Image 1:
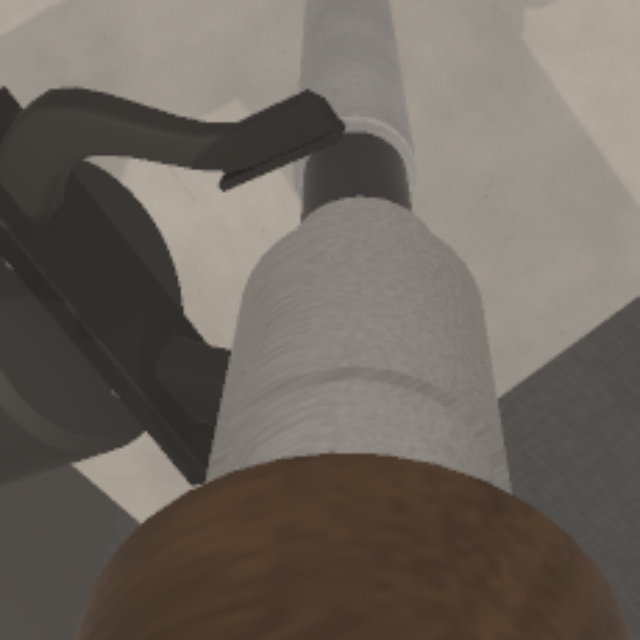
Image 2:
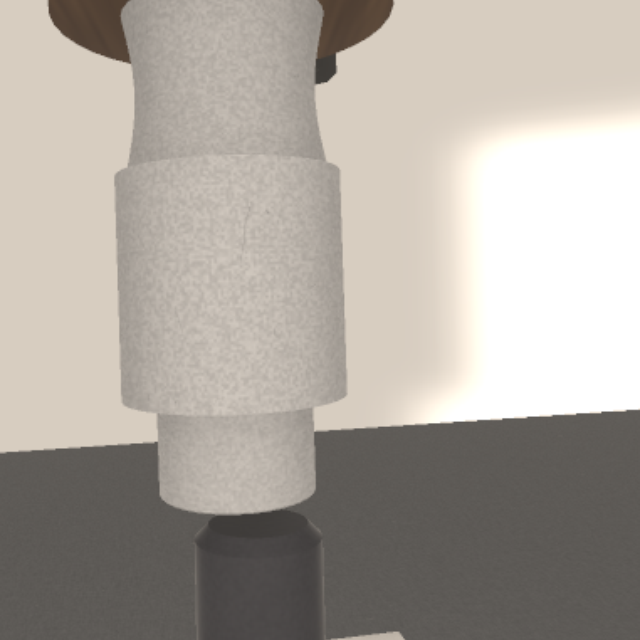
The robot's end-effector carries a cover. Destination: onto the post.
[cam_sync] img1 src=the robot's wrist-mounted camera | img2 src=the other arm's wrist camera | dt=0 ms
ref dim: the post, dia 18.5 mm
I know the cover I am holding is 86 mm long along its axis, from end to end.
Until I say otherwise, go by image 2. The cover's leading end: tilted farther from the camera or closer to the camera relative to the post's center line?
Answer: farther

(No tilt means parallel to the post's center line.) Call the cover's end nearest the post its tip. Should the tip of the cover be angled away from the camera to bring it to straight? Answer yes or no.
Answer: no

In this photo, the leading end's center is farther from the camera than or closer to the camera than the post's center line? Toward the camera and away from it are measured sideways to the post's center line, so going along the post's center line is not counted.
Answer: farther
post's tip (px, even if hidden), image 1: (359, 273)
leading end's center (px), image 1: (362, 266)
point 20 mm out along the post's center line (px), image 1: (362, 352)
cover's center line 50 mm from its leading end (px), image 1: (357, 522)
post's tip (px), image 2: (258, 522)
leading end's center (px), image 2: (238, 489)
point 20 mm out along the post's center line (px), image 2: (254, 382)
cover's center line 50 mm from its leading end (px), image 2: (226, 151)
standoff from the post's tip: 4.1 mm
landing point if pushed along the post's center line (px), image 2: (238, 517)
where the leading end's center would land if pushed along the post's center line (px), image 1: (362, 252)
